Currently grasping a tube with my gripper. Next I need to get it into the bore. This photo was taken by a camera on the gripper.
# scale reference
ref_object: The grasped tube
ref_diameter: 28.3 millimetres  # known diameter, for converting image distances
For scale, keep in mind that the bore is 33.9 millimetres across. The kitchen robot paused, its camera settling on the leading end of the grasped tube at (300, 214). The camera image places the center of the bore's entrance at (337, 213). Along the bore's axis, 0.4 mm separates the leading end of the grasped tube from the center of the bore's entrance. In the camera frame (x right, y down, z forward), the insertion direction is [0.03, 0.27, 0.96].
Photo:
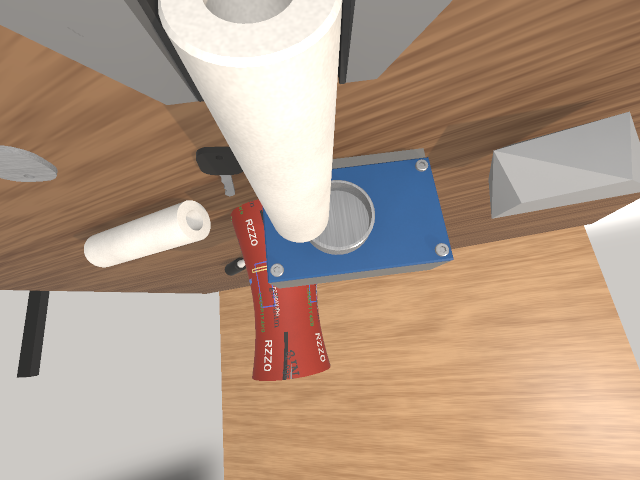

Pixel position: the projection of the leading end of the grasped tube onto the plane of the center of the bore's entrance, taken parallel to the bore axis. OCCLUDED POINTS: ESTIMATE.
(300, 215)

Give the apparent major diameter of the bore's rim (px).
68 px

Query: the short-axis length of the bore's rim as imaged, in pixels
64 px

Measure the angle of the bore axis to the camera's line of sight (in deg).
19°

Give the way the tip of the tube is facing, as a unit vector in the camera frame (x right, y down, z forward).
[0.01, 0.27, 0.96]
